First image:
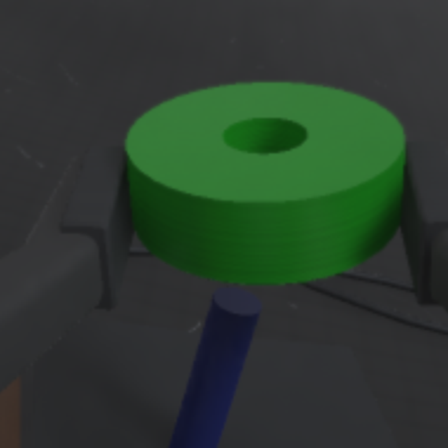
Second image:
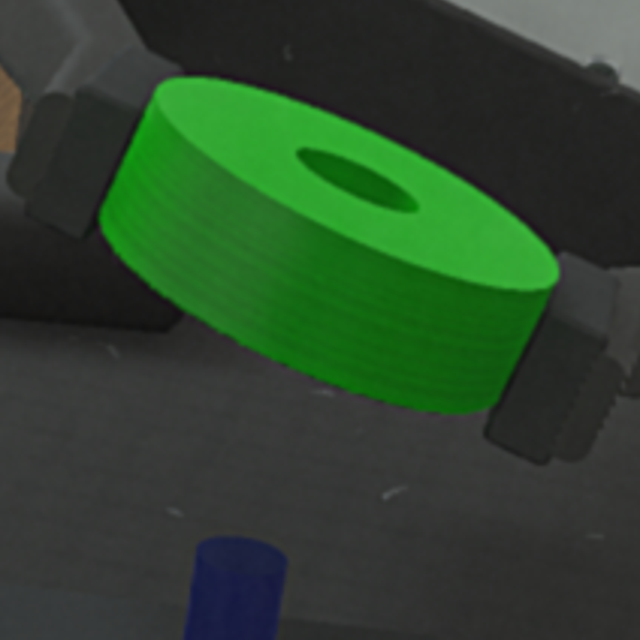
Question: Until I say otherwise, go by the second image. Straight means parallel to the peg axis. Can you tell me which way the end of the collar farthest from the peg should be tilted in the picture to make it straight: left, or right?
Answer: Left

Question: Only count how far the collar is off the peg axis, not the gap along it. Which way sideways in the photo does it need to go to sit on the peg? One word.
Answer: left

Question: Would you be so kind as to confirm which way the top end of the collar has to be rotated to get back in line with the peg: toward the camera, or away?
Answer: Toward

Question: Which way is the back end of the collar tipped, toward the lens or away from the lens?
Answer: Away from the lens

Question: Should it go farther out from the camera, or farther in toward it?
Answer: Farther in toward the camera, 8 mm.

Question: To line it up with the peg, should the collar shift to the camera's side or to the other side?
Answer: the camera's side
